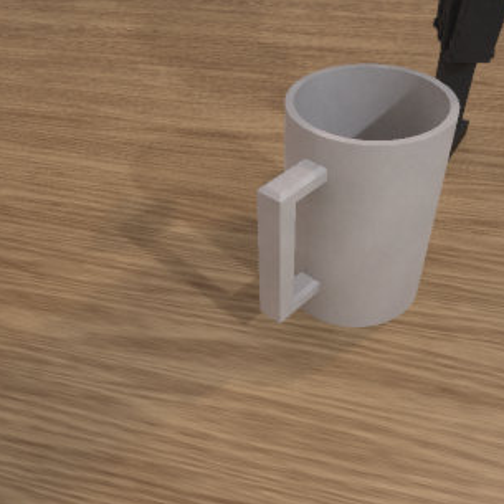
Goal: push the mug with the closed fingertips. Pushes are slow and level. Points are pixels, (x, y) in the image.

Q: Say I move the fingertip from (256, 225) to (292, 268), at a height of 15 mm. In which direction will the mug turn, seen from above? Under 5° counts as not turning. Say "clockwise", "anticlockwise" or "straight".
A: anticlockwise
